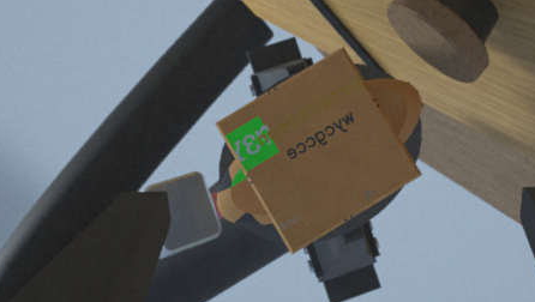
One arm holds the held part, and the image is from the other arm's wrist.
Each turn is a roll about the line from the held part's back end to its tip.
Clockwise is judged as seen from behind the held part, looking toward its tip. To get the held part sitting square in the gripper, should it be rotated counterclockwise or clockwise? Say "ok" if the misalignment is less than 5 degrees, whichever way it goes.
counterclockwise
